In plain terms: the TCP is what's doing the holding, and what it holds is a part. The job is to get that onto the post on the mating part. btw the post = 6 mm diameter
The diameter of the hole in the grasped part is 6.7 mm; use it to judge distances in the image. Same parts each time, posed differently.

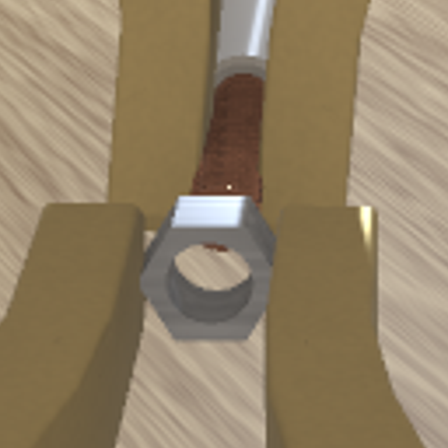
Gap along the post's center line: 5.3 mm

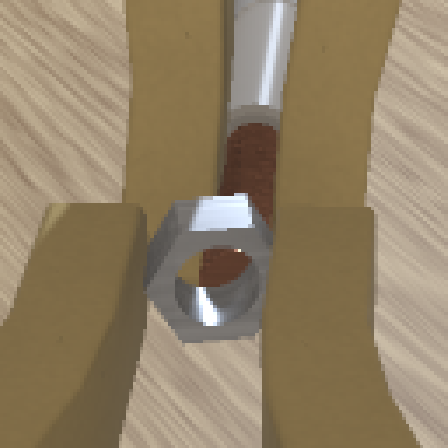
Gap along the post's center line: 1.6 mm

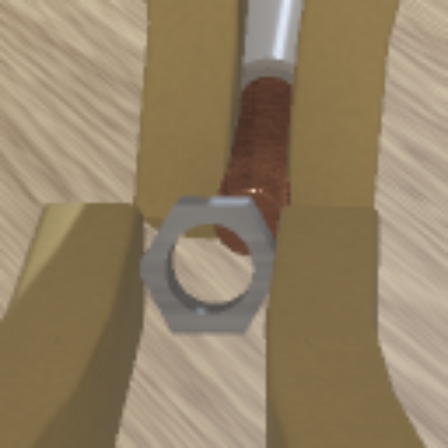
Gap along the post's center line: 4.1 mm

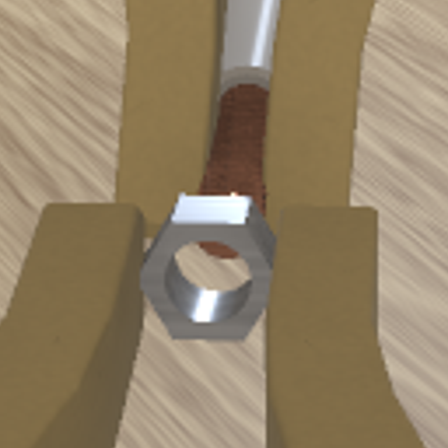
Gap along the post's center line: 8.7 mm

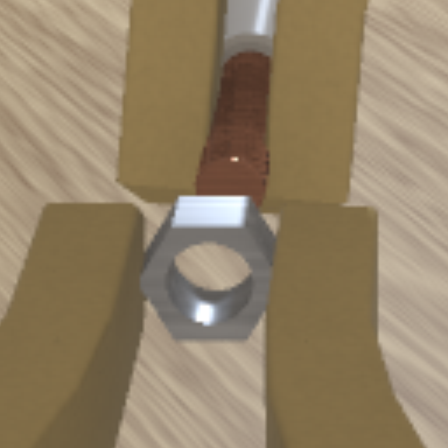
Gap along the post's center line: 10.1 mm

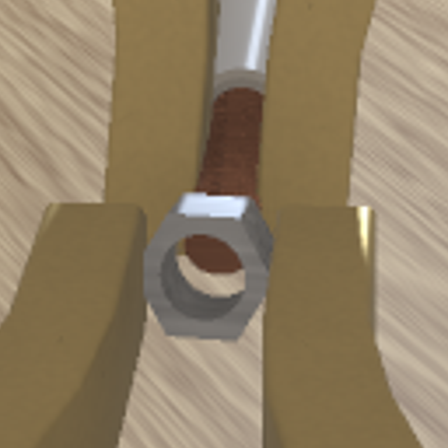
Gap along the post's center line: 1.3 mm

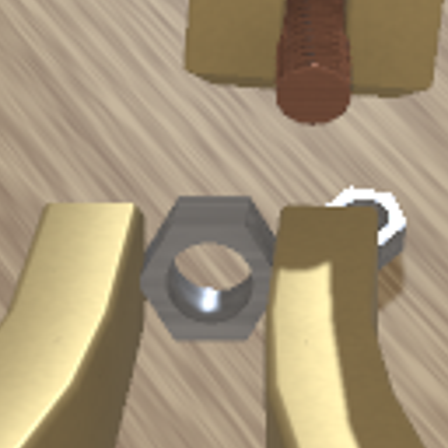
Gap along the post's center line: 2.0 mm

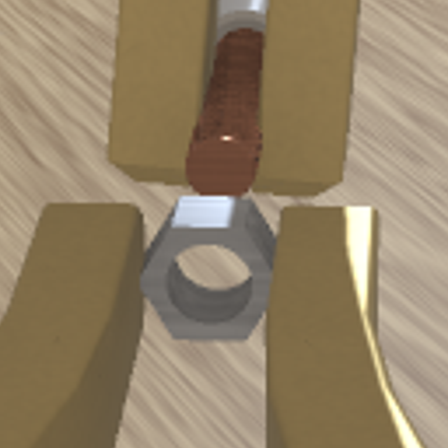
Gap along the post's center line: 7.2 mm
